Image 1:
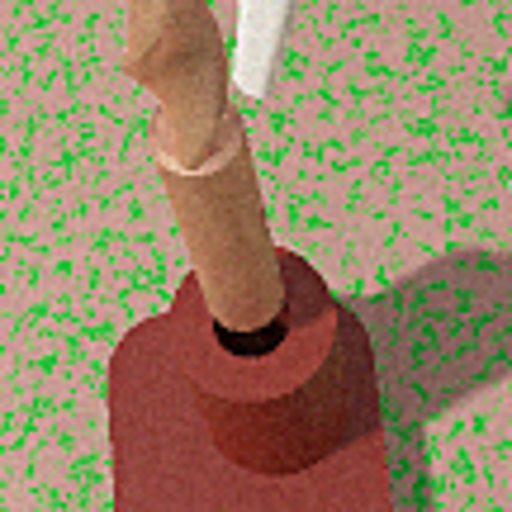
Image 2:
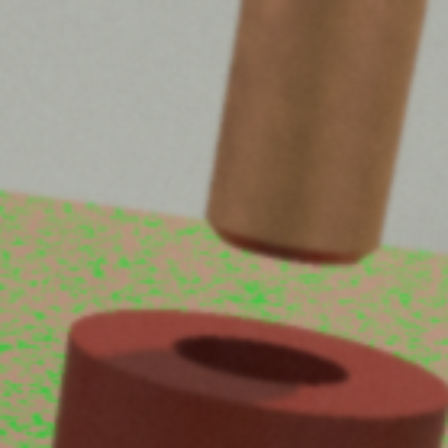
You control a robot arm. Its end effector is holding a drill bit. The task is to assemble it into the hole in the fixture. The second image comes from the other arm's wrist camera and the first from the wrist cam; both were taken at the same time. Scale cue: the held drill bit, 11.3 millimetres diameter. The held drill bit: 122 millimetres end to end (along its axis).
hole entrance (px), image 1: x=251, y=320
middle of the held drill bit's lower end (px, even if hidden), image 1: x=245, y=297
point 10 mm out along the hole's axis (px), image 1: x=244, y=297
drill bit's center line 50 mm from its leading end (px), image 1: x=200, y=146
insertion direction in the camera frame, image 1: [0.20, 0.36, 0.91]
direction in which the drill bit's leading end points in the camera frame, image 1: [0.20, 0.36, 0.91]
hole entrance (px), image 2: x=260, y=360
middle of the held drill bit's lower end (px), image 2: x=289, y=248
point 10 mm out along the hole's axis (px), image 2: x=289, y=204
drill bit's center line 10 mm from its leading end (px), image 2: x=318, y=86
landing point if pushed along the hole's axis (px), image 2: x=267, y=364
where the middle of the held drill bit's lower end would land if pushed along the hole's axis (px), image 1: x=251, y=314
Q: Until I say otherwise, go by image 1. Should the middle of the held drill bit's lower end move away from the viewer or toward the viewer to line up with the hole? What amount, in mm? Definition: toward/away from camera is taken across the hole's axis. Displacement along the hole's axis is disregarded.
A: toward, 0.9 mm
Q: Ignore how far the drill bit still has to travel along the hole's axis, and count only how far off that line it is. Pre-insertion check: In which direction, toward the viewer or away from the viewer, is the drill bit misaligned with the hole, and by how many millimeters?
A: Away from the viewer, 0.9 mm
